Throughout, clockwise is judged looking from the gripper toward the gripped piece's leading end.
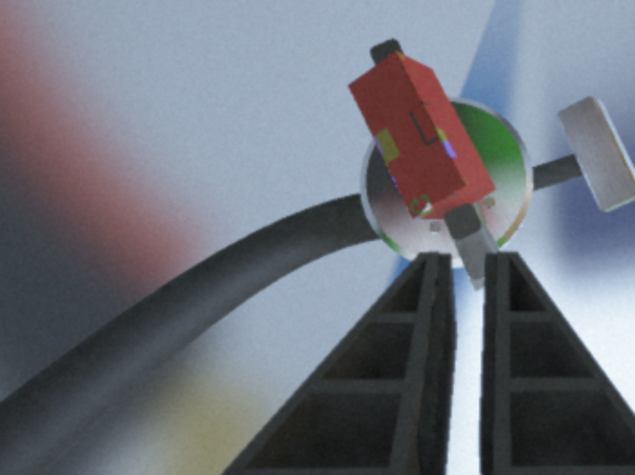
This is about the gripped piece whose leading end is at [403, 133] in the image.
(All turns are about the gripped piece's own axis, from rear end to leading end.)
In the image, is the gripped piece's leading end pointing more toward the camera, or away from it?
toward
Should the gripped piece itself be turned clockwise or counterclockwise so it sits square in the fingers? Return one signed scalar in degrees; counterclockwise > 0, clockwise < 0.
+4
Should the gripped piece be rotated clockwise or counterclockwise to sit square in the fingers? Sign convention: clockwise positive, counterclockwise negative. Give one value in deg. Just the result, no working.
-4
